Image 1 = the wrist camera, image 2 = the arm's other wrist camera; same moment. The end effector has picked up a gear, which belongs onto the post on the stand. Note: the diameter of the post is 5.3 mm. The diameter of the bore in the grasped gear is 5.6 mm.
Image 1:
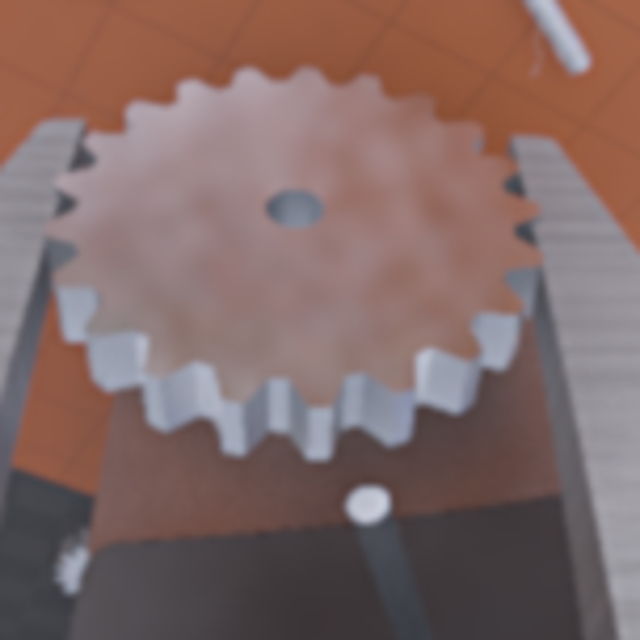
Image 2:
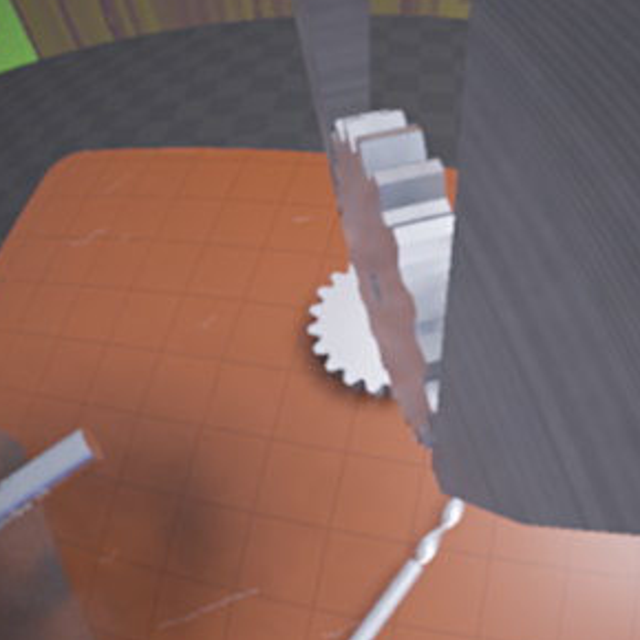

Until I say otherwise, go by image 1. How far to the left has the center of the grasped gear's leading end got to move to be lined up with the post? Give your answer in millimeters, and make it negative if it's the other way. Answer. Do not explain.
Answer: +0.6
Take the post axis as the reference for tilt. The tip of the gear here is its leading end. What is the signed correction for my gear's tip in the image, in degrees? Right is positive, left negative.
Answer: 13°
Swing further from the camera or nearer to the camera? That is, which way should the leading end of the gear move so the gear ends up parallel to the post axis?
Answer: nearer
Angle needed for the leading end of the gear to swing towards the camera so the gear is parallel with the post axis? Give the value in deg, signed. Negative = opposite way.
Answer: +4
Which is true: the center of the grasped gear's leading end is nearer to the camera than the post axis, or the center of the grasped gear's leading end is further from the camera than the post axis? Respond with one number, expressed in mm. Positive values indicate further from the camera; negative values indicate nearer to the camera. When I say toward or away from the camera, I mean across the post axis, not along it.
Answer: -0.3
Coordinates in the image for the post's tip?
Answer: (368, 504)
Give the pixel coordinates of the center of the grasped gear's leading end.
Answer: (293, 261)
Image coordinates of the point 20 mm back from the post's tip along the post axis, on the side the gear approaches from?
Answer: (336, 412)
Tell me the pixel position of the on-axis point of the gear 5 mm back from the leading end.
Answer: (294, 224)
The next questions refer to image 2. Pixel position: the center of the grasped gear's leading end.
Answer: (375, 287)
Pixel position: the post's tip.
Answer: (92, 443)
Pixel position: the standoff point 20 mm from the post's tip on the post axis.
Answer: (215, 369)
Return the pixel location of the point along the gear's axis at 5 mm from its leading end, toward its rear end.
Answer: (409, 278)
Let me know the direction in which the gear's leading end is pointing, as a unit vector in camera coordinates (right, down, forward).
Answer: [-0.95, 0.29, -0.10]
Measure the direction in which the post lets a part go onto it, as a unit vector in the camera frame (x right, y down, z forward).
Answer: [-0.85, 0.50, -0.18]
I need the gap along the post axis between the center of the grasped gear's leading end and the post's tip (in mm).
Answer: 44.7 mm
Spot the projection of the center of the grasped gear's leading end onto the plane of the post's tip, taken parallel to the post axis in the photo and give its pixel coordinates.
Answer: (93, 447)
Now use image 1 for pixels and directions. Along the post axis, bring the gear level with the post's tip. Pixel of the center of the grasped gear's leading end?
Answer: (373, 504)
